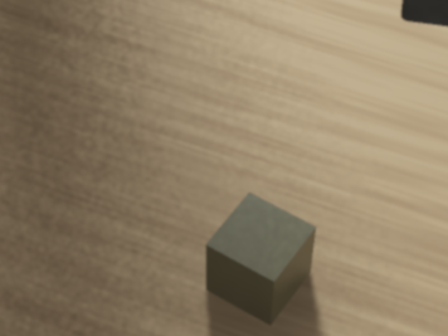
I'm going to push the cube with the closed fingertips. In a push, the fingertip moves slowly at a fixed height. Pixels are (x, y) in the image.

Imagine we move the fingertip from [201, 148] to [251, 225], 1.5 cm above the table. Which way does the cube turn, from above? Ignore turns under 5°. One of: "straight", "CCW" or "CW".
CW
